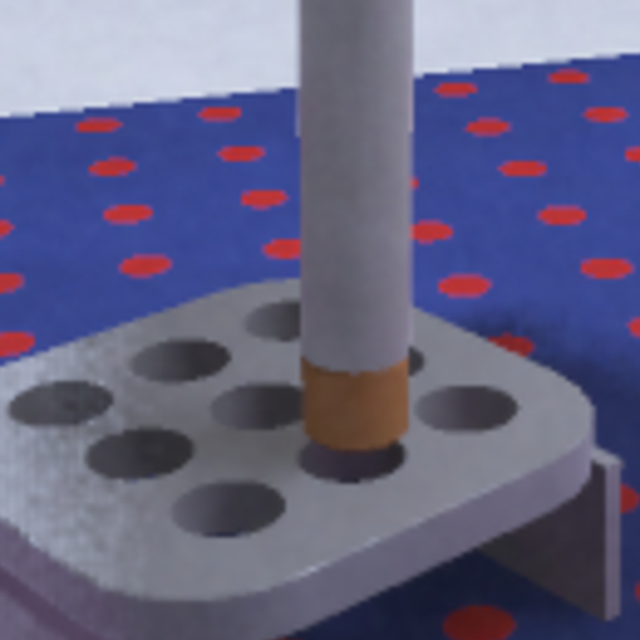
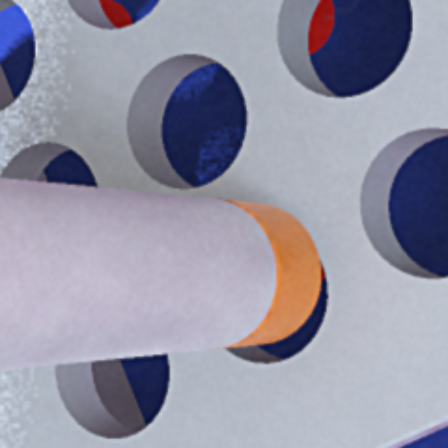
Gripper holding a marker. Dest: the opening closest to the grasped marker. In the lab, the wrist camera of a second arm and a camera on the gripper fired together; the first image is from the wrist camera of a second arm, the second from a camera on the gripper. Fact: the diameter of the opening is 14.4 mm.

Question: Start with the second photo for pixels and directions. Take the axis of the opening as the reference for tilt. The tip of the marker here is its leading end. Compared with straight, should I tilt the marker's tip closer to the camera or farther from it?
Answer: Closer to the camera.
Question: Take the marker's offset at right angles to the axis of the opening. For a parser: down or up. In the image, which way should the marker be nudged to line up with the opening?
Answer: down
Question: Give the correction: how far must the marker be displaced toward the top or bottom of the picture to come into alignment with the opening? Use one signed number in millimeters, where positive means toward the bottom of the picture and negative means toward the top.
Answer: +1.9 mm
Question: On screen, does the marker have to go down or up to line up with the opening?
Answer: Down
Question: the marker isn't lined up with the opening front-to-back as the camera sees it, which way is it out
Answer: forward, toward the camera
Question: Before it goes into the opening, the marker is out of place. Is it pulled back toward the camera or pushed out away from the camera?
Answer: Pulled back
